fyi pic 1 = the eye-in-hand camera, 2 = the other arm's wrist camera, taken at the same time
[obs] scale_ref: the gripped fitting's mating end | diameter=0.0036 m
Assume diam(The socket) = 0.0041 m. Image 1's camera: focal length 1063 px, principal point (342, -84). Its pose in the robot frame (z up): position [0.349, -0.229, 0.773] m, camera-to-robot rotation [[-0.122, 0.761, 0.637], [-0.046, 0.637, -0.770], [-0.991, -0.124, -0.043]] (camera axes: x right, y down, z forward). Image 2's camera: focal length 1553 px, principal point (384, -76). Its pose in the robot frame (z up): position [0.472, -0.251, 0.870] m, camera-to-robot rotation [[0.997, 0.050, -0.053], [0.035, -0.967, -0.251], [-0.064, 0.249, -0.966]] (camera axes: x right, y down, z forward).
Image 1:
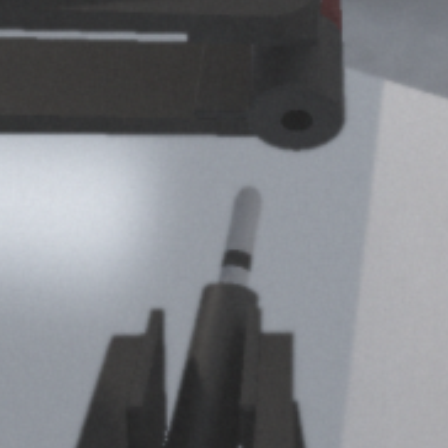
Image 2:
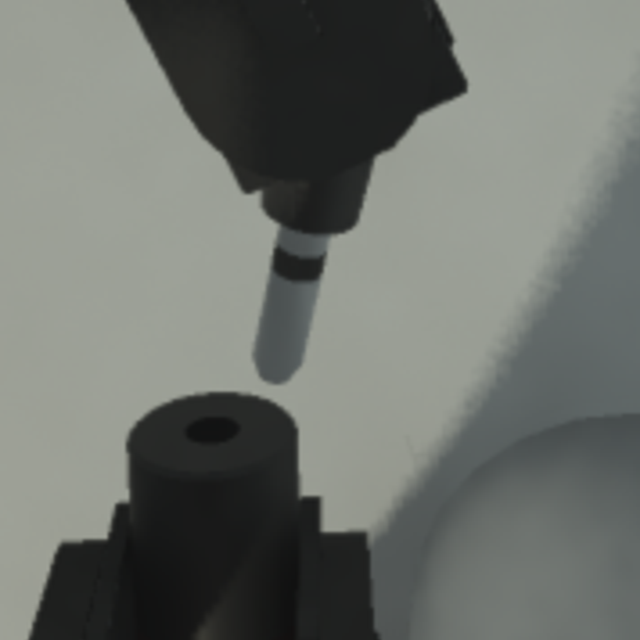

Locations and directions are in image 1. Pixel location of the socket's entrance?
(296, 120)
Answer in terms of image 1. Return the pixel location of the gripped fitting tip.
(250, 190)
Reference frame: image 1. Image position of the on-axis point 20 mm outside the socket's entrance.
(295, 255)
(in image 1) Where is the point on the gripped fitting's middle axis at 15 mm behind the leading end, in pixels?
(227, 310)
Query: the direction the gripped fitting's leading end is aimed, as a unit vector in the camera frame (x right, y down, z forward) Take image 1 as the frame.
[0.12, -0.75, 0.65]
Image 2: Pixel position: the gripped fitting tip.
(273, 374)
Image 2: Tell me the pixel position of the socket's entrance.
(212, 429)
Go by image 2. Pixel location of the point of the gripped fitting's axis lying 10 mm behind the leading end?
(301, 249)
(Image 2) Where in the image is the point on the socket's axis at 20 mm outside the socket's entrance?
(201, 169)
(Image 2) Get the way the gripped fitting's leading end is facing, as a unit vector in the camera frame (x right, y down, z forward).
[-0.20, 0.93, 0.31]
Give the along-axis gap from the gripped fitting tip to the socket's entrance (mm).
7.0
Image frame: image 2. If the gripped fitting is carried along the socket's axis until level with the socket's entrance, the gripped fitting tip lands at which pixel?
(276, 468)
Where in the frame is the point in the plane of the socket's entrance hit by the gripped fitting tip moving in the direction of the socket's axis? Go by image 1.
(252, 146)
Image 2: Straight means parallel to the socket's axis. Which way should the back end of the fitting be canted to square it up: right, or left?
It should be canted left.
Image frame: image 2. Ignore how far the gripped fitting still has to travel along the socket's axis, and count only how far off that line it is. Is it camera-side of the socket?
Yes.
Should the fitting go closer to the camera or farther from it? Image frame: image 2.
Farther
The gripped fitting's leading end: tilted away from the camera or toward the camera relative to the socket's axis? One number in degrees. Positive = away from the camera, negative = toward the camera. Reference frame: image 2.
+9
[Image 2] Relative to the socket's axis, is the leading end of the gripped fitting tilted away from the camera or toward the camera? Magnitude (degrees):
9° away
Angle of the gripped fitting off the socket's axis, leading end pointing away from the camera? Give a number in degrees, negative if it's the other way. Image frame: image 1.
-13
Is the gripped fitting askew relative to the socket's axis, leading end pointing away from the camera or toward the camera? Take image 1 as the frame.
toward
